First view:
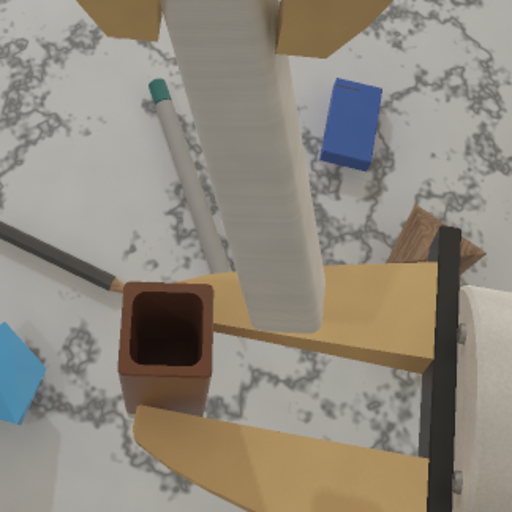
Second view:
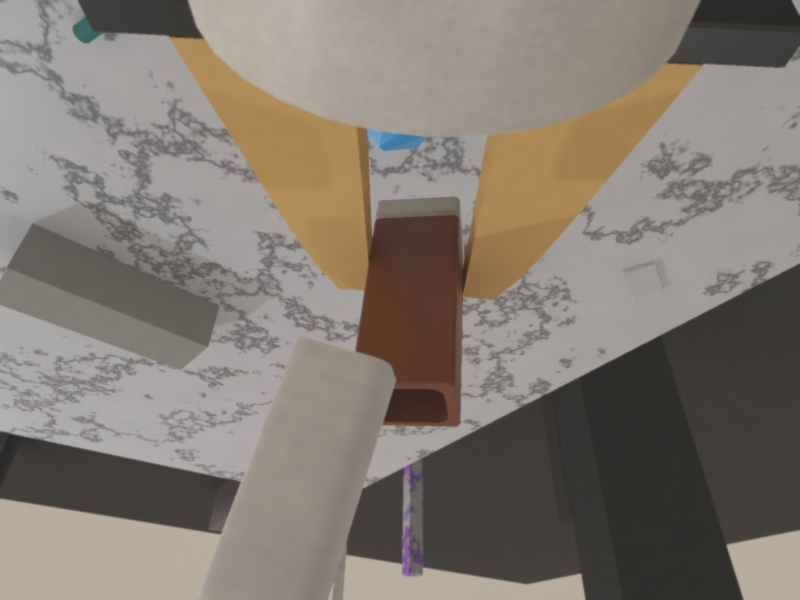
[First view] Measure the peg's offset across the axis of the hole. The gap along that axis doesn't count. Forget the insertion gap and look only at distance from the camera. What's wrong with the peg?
Too far from the camera.
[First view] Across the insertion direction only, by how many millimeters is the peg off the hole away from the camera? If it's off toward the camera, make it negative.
+12 mm
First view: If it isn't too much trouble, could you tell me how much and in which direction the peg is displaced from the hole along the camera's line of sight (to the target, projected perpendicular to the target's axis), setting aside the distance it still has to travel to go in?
12 mm away from the camera
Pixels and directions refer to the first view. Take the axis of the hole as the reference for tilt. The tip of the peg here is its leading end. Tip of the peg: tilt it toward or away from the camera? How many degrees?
Away, 12.0°
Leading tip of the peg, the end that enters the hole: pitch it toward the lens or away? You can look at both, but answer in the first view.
Away
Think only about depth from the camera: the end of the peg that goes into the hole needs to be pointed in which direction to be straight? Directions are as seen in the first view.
Away from the camera
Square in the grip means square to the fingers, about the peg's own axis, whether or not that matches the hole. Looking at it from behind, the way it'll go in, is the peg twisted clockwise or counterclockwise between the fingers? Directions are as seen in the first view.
clockwise
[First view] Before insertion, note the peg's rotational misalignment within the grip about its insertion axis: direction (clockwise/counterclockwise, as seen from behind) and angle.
Clockwise, 5.3°
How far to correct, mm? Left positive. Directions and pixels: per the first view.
26 mm
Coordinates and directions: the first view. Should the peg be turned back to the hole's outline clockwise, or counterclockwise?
counterclockwise
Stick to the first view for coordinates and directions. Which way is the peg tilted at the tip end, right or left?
Right
